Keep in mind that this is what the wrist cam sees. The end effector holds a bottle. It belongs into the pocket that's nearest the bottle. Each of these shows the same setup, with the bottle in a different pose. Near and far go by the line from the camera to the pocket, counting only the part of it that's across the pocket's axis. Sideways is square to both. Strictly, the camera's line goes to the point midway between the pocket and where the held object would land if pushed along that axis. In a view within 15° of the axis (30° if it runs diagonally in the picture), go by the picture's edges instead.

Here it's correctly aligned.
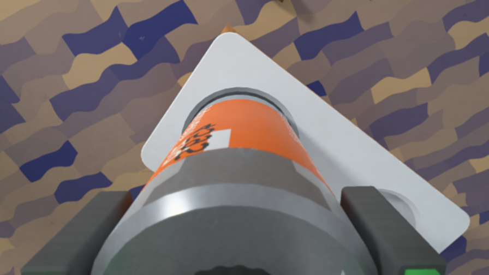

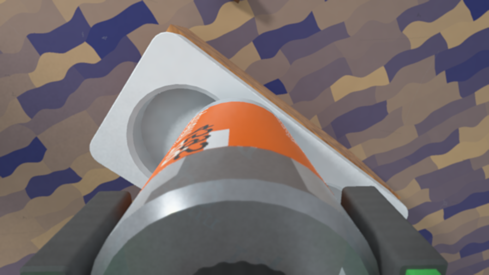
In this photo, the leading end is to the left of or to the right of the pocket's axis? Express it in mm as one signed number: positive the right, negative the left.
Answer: 22.3

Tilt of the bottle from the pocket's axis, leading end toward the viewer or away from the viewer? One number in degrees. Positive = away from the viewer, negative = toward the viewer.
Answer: 2

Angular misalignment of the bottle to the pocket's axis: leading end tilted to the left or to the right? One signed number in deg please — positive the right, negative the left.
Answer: -1
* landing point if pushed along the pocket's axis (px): (236, 144)
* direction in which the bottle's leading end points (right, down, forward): [-0.02, -0.28, 0.96]

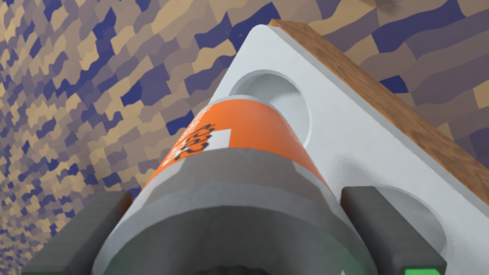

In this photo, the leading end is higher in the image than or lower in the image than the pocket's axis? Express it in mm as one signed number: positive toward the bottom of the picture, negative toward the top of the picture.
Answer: 7.0

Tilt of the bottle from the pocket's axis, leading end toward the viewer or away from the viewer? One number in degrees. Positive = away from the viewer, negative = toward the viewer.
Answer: 31

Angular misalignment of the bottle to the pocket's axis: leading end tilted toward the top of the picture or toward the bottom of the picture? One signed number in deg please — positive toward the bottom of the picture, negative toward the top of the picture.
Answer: -16

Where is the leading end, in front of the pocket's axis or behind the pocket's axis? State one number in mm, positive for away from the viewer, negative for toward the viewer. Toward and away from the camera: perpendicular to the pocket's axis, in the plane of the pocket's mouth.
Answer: -1.7
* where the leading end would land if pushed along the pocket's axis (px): (272, 131)
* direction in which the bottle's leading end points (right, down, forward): [0.00, -0.30, 0.95]

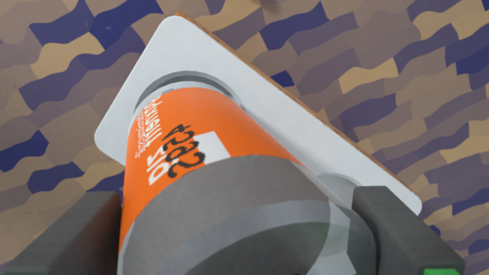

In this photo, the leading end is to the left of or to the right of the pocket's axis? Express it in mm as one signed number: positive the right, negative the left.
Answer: 0.1

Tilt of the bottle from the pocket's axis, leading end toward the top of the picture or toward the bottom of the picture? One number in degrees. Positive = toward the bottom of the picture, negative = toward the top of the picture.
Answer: -6

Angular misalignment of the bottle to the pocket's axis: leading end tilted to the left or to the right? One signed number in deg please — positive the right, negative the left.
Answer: -19

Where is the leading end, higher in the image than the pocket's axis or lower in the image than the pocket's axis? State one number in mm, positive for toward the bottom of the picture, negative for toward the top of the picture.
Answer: -0.1
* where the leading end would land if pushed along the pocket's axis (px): (191, 130)
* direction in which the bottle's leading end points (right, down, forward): [-0.33, -0.39, 0.86]

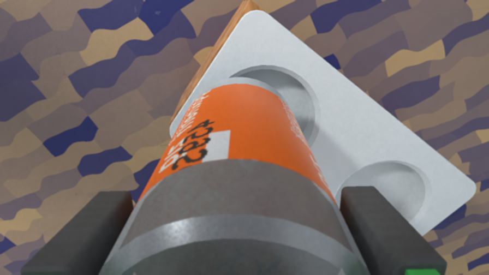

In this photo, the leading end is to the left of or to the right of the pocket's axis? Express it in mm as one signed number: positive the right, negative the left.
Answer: -10.6

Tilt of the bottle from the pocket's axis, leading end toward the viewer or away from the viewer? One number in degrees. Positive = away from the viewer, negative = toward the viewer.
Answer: -2

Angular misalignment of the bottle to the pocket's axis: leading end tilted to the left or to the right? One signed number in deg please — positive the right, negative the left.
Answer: 0

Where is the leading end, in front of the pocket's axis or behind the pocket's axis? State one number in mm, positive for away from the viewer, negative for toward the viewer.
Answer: -1.3
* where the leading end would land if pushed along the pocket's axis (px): (239, 122)
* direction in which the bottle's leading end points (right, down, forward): [0.00, -0.43, 0.90]

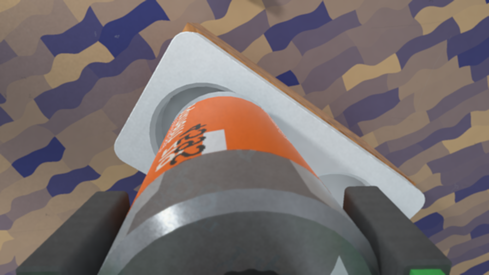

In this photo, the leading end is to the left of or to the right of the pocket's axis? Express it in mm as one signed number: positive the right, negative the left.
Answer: 8.3

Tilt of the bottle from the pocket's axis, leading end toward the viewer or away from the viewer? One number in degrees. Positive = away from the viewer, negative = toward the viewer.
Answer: 3

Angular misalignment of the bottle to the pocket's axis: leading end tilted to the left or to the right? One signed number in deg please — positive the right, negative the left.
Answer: -6

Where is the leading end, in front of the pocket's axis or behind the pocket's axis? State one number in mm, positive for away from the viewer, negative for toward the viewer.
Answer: -3.5
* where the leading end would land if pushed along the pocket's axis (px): (224, 136)
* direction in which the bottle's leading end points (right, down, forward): [-0.11, -0.32, 0.94]

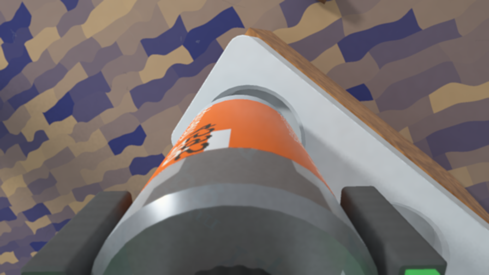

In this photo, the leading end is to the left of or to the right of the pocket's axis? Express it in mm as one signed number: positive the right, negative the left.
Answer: -0.6

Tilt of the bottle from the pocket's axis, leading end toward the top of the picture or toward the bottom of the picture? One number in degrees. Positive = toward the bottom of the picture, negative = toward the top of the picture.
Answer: -1

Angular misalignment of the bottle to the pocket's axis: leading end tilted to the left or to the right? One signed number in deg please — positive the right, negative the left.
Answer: -19

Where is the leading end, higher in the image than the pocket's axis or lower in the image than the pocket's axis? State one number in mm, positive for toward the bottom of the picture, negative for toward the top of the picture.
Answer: -0.3
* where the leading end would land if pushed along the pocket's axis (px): (248, 139)
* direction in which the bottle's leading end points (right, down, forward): [0.00, -0.30, 0.95]

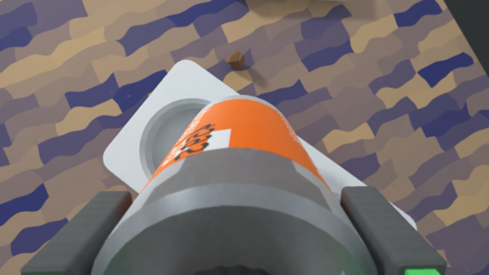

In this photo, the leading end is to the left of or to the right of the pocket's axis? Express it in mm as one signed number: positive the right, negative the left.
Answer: 23.6

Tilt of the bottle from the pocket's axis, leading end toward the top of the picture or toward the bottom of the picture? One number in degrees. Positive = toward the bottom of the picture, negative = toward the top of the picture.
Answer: -26

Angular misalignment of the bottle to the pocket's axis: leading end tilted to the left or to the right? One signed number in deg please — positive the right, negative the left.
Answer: 0

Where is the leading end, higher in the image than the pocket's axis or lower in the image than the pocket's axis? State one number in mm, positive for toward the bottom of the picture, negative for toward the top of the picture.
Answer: 1.4
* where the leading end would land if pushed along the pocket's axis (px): (240, 151)
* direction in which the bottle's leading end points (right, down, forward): [0.00, -0.30, 0.95]
